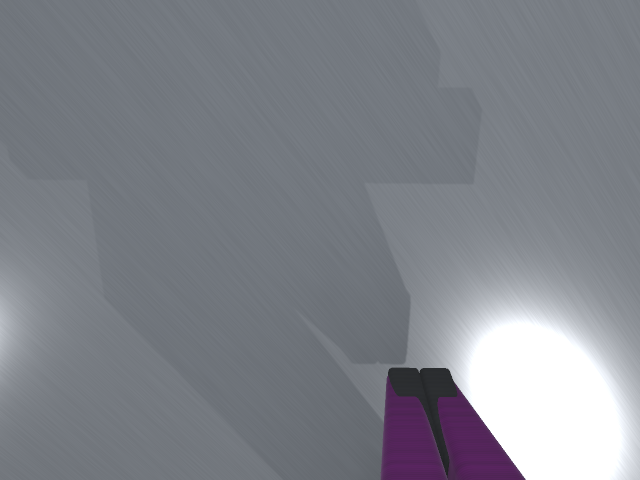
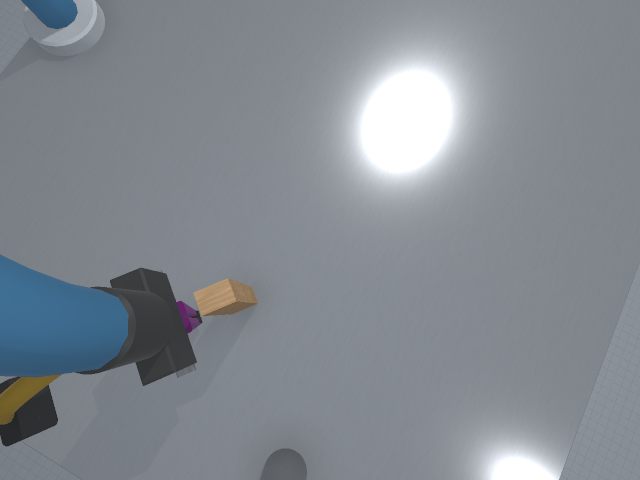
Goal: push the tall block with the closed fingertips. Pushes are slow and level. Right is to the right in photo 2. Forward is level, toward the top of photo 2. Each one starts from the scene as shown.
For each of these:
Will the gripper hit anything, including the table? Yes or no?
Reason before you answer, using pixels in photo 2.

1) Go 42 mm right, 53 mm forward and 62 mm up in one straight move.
Path of the gripper's tip: [191, 320] to [218, 263]
Height above the table: 14 mm to 76 mm
After 37 mm, a finger hits the tall block at [200, 294].
Answer: Yes

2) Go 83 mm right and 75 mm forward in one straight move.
Path of the gripper's tip: [191, 320] to [272, 250]
Height above the table: 14 mm to 14 mm
After 25 mm, a finger hits the tall block at [210, 300].
Answer: Yes
